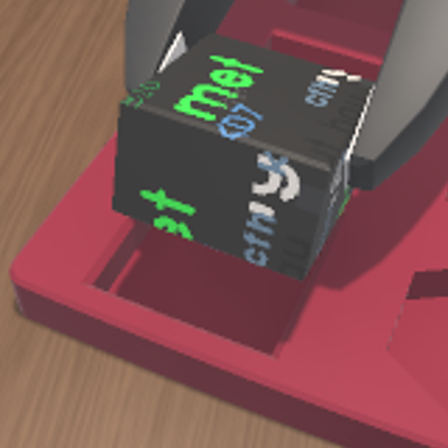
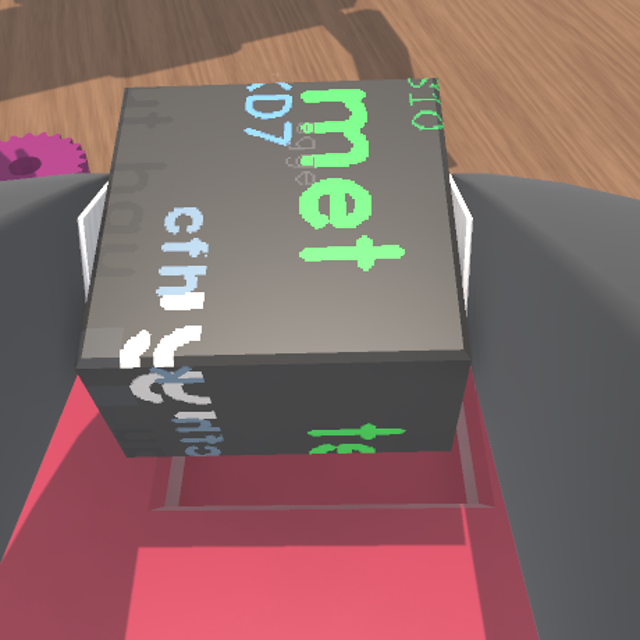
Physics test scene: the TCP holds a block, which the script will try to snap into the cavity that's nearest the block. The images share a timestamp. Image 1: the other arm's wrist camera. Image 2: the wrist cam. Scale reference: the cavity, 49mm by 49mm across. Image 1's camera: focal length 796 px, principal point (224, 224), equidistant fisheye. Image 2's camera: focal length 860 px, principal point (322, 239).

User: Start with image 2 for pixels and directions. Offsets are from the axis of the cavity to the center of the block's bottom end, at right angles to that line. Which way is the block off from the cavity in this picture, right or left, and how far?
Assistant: Left, 4.6 mm
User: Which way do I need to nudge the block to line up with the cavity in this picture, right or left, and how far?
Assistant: Right, 4.6 mm
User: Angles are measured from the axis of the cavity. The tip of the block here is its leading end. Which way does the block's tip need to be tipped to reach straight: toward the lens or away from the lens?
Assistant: Toward the lens, by 14°.
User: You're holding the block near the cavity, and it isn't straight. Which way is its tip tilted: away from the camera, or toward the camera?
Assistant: away
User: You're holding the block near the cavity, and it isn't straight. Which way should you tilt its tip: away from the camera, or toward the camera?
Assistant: toward
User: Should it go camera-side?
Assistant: No.
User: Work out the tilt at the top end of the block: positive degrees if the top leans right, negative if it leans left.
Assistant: -2°
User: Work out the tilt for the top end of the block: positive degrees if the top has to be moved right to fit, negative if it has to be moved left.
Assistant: +2°
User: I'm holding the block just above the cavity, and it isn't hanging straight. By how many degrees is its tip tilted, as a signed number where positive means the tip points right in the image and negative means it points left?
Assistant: 2°
